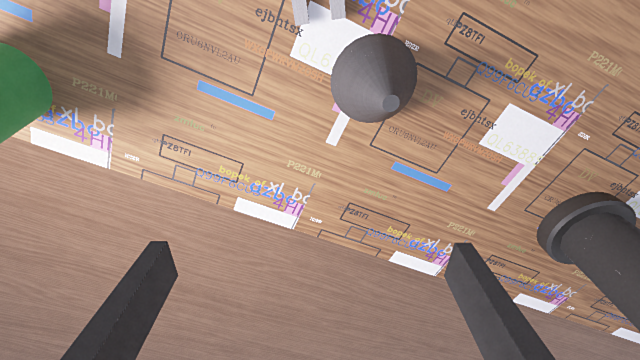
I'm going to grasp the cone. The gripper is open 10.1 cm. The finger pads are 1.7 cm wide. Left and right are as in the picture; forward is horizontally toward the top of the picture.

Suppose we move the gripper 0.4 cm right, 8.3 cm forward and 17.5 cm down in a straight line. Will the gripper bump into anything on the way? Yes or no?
No
